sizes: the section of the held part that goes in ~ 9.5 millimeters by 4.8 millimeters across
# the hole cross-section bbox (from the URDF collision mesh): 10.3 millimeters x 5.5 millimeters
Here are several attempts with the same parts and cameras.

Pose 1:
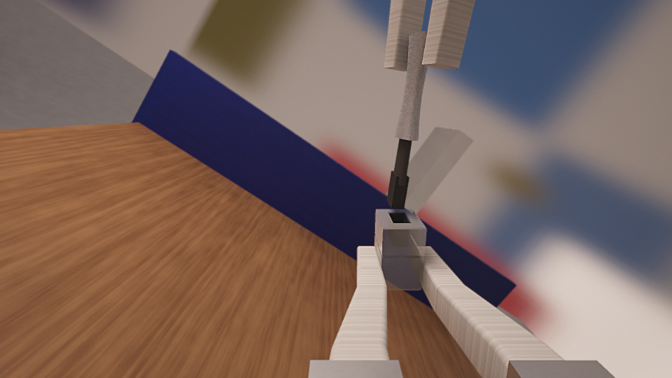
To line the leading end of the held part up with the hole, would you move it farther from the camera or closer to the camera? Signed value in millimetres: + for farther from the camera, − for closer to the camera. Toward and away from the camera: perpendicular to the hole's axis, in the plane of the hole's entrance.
-8
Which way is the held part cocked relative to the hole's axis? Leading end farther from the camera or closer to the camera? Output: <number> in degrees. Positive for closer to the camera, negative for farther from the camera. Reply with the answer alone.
1
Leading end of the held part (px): (395, 204)
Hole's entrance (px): (399, 217)
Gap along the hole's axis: 2 mm

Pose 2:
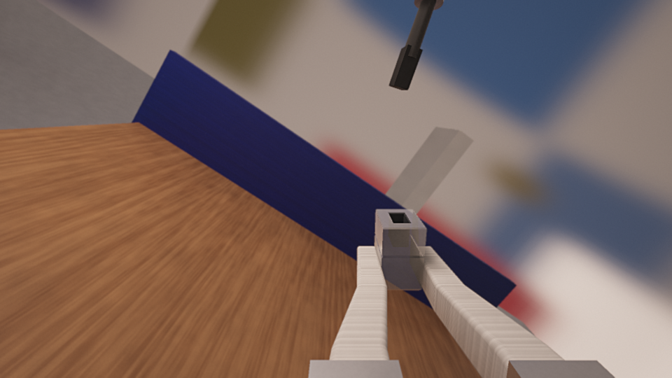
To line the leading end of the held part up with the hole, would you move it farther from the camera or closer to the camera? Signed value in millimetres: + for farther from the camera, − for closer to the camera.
1
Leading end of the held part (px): (397, 88)
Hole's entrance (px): (399, 217)
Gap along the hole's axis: 44 mm

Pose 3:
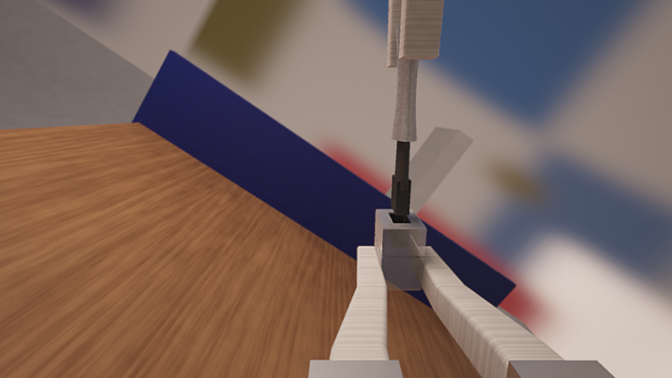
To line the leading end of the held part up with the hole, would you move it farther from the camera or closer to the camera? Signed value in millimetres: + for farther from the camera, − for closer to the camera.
0
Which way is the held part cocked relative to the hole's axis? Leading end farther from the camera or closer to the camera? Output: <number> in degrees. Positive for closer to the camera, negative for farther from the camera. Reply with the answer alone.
0
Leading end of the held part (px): (399, 210)
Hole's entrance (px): (399, 217)
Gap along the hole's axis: 3 mm

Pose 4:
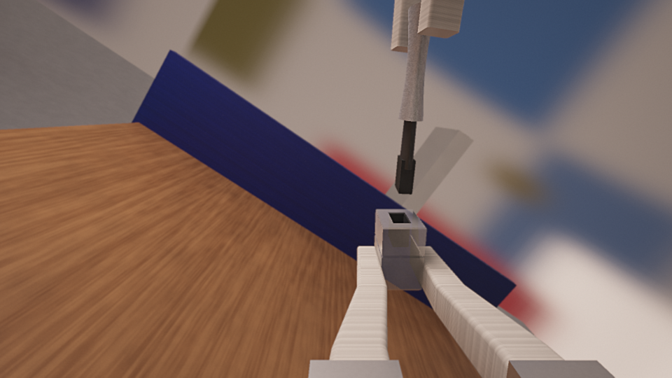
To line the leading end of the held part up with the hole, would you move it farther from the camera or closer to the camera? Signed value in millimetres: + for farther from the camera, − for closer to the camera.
-5
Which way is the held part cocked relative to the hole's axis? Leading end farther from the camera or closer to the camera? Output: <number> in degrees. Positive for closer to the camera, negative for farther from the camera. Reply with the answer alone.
-2
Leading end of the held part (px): (403, 190)
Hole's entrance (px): (399, 217)
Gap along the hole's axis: 9 mm

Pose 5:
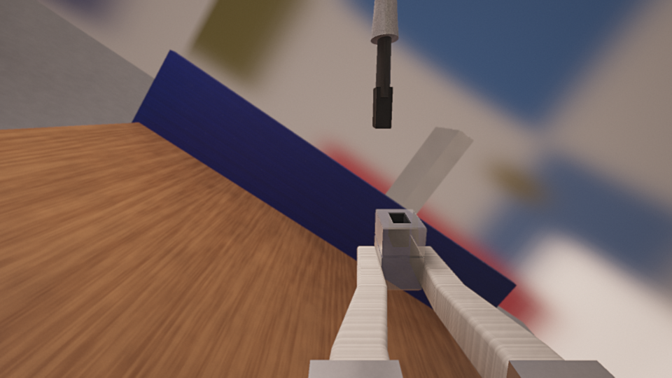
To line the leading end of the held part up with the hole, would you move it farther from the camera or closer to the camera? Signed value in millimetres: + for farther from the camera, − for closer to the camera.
7
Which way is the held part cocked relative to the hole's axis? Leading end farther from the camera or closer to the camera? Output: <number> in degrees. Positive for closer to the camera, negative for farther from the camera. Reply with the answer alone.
0
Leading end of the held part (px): (381, 127)
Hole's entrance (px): (399, 217)
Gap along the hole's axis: 32 mm

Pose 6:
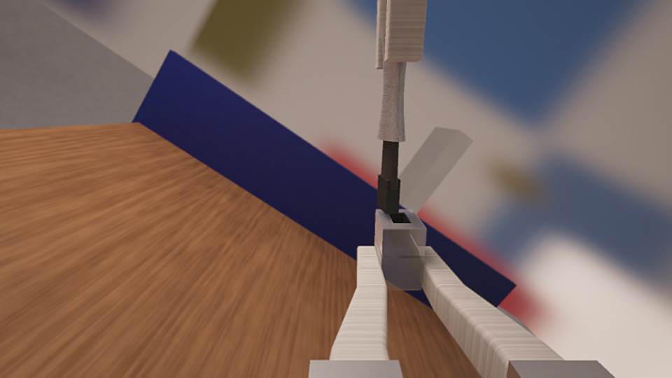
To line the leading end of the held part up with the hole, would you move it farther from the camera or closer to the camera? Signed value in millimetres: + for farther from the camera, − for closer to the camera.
-2
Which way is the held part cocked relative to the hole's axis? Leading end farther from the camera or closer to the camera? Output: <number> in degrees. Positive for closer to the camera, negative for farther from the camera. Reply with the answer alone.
0
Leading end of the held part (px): (387, 209)
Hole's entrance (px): (399, 217)
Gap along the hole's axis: 2 mm

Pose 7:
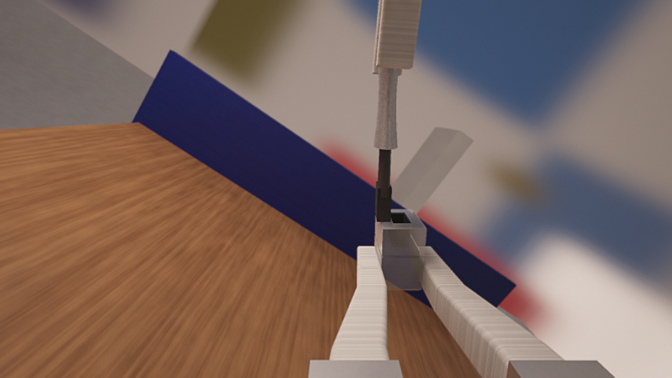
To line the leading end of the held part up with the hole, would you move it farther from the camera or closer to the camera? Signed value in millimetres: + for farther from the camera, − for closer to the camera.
1
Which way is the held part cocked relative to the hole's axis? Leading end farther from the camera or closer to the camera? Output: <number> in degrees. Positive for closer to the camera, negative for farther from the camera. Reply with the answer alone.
0
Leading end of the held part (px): (382, 217)
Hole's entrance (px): (399, 217)
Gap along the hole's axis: 0 mm

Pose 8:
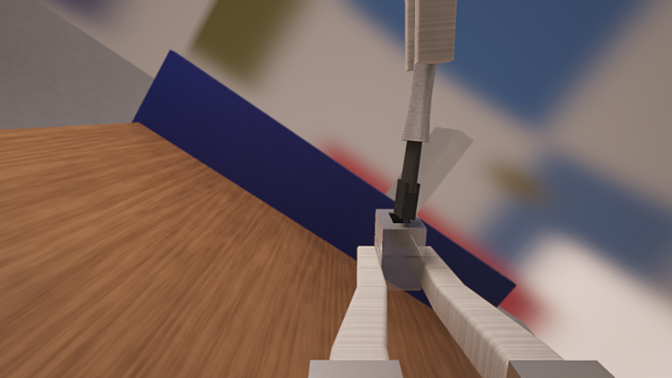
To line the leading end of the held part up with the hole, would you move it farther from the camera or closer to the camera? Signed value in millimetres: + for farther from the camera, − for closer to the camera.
5
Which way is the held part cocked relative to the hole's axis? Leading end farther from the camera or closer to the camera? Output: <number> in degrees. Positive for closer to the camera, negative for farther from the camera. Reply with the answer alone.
7
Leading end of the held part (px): (403, 216)
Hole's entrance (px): (399, 217)
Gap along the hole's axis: 2 mm
